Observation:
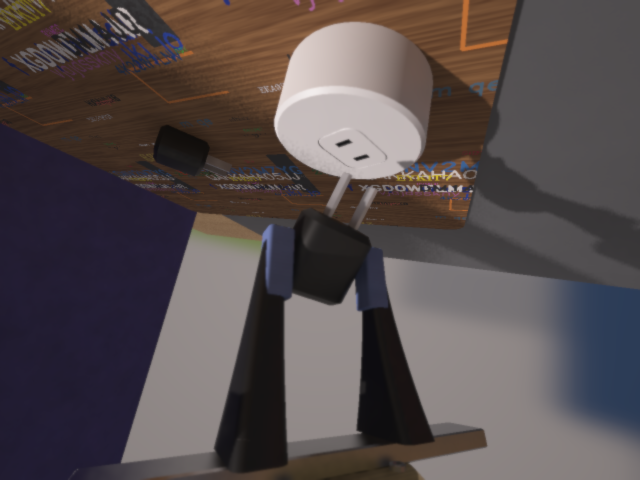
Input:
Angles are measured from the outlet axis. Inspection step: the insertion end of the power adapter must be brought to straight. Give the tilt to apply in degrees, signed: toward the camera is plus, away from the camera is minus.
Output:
-18.7°
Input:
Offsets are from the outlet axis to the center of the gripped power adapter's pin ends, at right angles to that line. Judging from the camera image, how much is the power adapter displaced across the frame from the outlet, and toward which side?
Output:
6 mm toward the right
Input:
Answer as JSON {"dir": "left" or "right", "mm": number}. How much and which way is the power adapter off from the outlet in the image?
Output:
{"dir": "right", "mm": 6}
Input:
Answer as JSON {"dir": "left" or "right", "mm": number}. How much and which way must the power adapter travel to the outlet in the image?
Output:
{"dir": "left", "mm": 6}
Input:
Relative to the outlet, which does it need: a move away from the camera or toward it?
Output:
away
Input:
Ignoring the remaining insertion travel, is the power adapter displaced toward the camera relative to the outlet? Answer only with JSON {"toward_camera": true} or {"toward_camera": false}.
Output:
{"toward_camera": true}
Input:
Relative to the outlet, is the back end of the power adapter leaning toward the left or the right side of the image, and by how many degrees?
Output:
Toward the left side, 17.0 degrees
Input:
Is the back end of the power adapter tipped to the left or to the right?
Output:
left
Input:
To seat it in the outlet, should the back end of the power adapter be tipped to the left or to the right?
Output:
right
